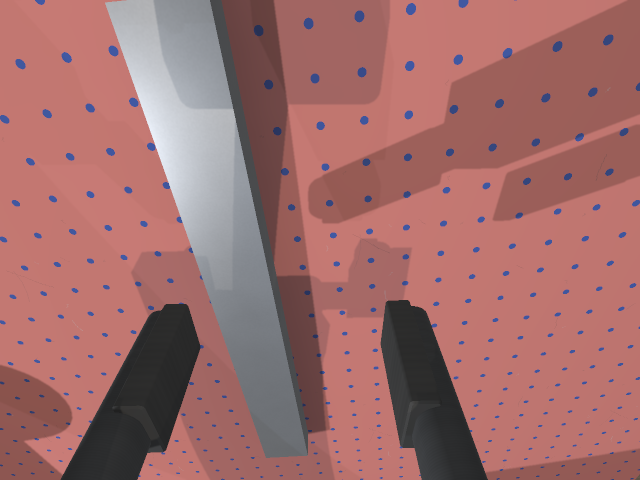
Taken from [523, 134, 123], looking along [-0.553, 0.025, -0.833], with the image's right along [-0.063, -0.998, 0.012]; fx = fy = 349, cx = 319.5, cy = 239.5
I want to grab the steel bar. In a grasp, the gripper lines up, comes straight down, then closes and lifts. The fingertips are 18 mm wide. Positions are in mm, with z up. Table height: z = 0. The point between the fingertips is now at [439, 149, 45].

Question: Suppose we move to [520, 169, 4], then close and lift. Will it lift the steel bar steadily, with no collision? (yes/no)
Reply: no

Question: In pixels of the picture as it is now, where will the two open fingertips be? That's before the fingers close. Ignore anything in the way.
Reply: [91, 27] and [299, 24]

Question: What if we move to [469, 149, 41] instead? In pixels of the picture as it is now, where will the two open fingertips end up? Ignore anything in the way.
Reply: [170, 242] and [384, 239]

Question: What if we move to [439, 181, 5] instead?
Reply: [144, 258] and [288, 256]

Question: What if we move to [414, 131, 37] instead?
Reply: [263, 354] and [423, 351]

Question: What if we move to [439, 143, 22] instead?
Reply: [227, 279] and [387, 277]

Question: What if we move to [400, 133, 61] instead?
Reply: [256, 440] and [432, 437]

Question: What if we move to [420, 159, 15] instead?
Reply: [202, 306] and [345, 303]

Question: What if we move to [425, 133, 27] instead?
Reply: [257, 313] and [414, 311]

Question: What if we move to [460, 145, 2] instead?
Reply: [221, 204] and [376, 201]
